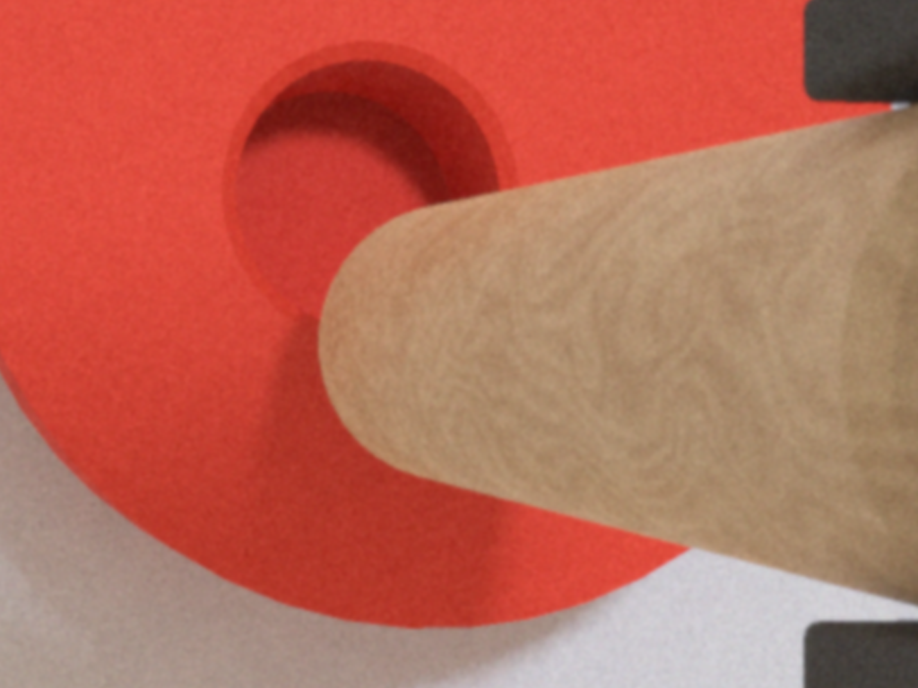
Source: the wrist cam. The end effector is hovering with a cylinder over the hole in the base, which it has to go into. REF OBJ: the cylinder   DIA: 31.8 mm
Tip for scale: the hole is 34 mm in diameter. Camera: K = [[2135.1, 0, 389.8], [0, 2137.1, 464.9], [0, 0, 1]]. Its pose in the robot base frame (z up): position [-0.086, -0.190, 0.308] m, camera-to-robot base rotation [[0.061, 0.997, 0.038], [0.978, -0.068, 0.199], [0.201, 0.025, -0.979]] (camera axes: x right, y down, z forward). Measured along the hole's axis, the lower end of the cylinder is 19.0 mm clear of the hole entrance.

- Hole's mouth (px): (372, 193)
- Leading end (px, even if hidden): (448, 342)
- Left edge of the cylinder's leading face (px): (332, 342)
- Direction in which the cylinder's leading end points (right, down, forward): [-0.24, -0.06, 0.97]
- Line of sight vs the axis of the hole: 13°
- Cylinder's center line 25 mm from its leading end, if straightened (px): (501, 335)
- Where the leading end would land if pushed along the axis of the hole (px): (413, 347)

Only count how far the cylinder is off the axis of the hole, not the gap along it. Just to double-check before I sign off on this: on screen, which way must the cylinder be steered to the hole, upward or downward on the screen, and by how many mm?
Upward, 19.2 mm

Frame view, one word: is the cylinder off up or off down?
down

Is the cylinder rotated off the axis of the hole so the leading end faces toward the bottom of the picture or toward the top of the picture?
Up

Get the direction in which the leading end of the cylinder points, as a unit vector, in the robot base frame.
[-0.04, -0.04, -1.00]

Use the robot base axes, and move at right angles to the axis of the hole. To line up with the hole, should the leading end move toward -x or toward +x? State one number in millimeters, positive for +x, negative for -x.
-19.5

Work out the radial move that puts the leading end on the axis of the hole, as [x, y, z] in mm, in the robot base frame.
[-19.5, -4.1, 0.0]

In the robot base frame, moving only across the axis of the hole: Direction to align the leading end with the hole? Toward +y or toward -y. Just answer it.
-y

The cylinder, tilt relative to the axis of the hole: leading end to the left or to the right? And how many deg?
2° left

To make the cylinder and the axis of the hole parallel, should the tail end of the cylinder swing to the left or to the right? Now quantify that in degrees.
2° left

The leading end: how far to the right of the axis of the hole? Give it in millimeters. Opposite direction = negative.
+5.3
